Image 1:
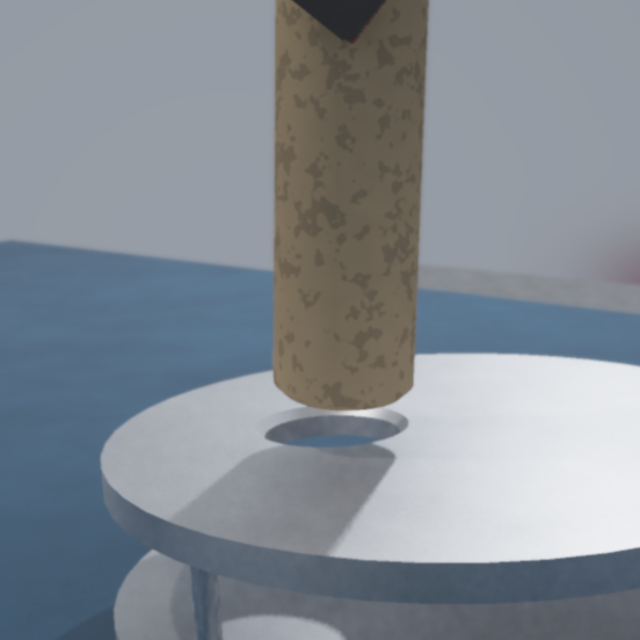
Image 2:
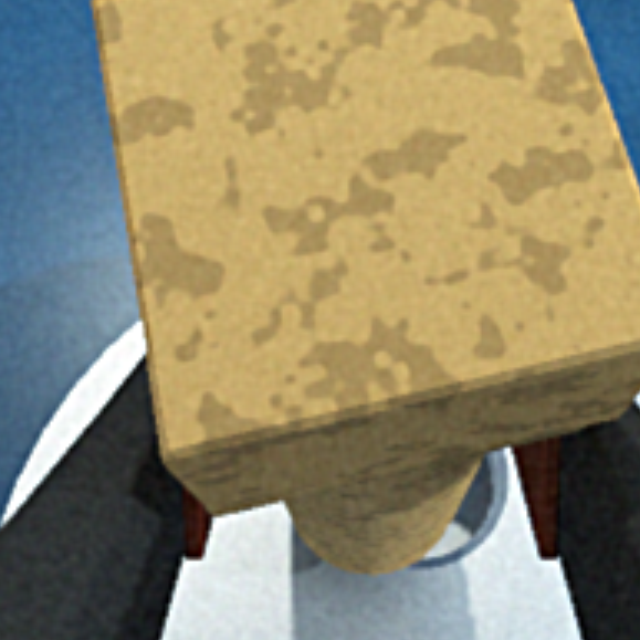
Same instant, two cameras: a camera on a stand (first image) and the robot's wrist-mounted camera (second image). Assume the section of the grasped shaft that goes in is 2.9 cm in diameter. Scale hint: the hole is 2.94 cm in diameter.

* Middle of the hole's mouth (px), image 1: (331, 424)
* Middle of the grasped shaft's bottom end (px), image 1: (343, 389)
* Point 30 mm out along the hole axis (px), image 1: (324, 288)
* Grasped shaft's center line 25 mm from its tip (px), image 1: (345, 272)
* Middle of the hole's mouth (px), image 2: (417, 471)
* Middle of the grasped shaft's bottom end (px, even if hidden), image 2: (371, 484)
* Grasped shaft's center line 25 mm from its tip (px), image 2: (371, 458)
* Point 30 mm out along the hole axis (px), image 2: (439, 422)
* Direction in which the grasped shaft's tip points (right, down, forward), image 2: [0.00, 0.42, 0.91]
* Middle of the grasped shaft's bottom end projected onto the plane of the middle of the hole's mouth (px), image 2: (366, 498)
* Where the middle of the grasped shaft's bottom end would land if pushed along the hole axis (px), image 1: (345, 437)
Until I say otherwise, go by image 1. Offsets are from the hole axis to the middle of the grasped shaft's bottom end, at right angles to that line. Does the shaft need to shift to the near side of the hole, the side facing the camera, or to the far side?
far
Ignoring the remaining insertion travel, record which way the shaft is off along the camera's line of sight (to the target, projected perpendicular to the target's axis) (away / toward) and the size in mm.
Toward, 10 mm
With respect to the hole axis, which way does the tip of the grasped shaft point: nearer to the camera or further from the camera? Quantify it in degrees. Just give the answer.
6° further
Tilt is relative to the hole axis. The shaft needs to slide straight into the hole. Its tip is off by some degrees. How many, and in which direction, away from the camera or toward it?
6 degrees, away from the camera.
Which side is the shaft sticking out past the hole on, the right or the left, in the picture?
right
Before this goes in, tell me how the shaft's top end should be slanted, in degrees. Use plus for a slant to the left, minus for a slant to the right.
+4°
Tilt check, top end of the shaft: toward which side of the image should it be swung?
Left
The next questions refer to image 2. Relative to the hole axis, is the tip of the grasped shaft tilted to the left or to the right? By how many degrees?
5° right
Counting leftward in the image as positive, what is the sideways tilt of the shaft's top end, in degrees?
5°
